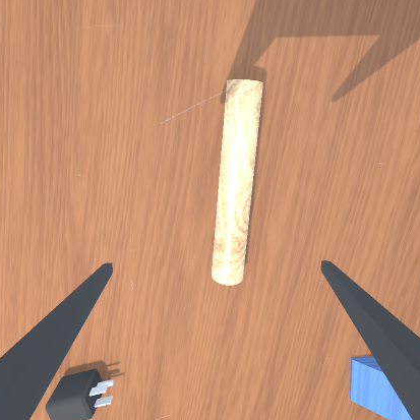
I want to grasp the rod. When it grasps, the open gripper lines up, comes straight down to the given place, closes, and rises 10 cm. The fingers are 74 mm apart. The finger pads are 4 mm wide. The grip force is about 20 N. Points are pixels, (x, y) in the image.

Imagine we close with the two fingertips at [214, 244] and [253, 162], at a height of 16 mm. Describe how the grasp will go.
A finger hits the rod on the way in.
